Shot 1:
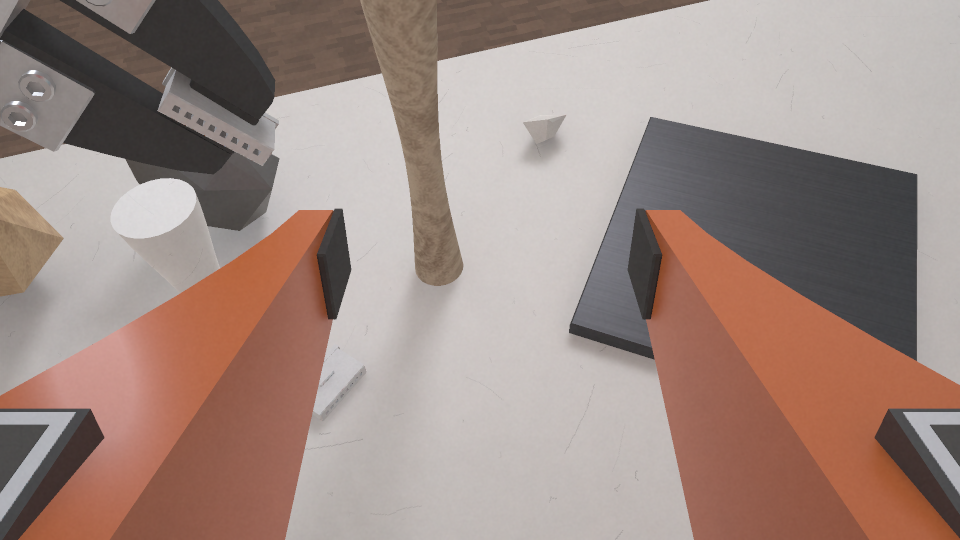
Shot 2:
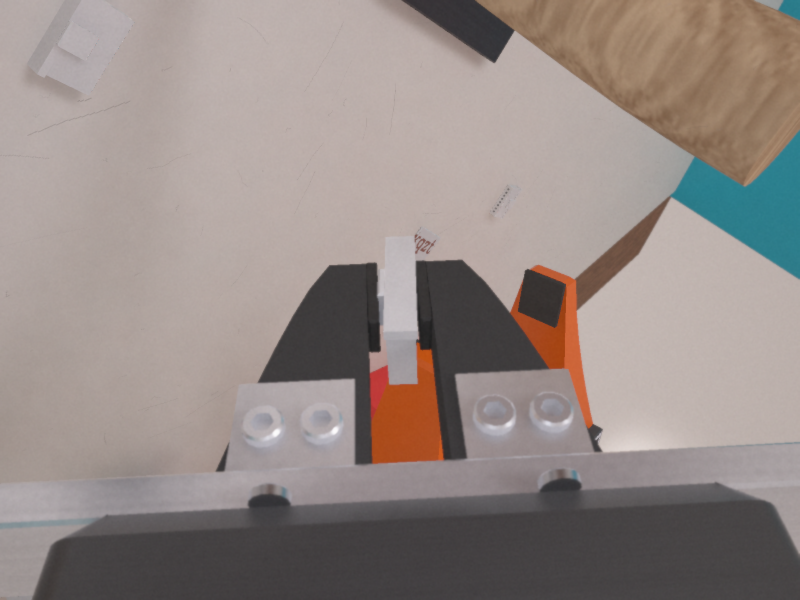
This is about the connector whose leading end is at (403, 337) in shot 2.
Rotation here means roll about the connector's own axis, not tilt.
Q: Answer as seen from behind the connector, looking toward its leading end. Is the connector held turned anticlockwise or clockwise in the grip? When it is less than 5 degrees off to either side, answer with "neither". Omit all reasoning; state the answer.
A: neither
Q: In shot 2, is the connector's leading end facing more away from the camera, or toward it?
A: Away
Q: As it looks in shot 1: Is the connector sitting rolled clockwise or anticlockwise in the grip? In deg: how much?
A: Anticlockwise, 3 degrees
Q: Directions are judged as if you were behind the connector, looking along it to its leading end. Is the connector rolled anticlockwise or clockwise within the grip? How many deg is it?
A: Clockwise, 3 degrees
